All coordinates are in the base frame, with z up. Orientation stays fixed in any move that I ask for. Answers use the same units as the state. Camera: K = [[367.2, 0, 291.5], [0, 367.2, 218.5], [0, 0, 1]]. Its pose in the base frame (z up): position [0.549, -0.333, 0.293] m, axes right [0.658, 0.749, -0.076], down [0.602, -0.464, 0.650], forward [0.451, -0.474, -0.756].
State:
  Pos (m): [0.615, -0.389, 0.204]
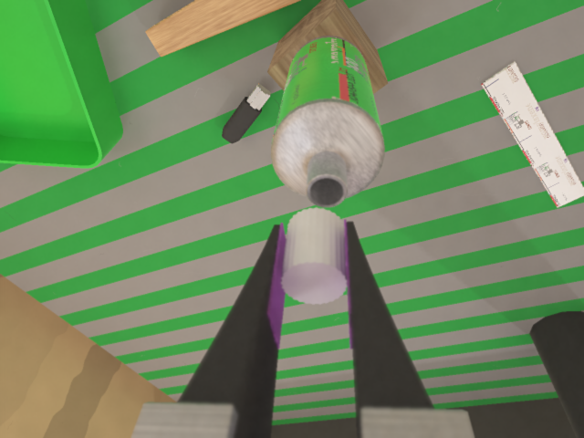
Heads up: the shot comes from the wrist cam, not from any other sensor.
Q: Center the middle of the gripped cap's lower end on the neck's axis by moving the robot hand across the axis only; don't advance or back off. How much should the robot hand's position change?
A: [-0.006, 0.010, 0.000]
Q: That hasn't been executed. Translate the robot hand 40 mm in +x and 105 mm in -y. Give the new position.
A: [0.655, -0.494, 0.204]
